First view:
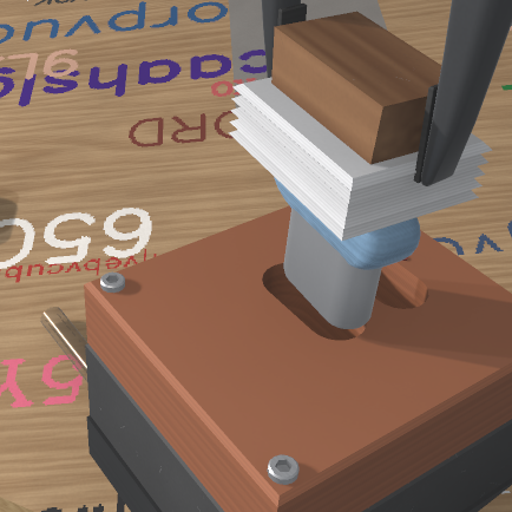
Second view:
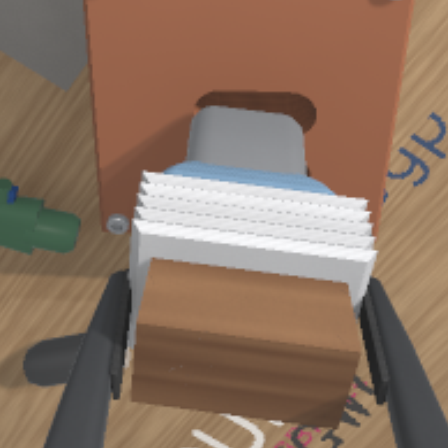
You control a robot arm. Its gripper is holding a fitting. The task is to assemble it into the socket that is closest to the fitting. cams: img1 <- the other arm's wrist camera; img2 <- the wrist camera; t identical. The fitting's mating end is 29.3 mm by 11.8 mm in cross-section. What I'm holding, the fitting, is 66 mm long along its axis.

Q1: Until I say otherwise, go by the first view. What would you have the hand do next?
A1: Turn the fitting 5° anticlockwise, as seen from its tail end. Shift the fitting 2.8 mm to the left. Then slide it straight in.
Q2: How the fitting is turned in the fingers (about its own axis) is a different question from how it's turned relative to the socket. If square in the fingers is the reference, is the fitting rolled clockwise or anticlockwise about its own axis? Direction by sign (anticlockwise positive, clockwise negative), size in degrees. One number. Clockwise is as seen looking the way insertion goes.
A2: -5
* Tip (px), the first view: (325, 293)
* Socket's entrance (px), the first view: (313, 299)
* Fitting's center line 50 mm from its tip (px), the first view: (357, 119)
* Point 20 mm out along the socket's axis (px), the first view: (321, 236)
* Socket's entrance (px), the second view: (254, 114)
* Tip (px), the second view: (246, 126)
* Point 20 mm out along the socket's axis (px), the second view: (256, 168)
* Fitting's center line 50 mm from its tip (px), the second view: (242, 298)
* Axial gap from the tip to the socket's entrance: 2.8 mm
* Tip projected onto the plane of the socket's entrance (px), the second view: (246, 119)
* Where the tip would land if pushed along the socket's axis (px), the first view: (324, 301)
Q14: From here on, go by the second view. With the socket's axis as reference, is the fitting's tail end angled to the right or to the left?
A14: Left
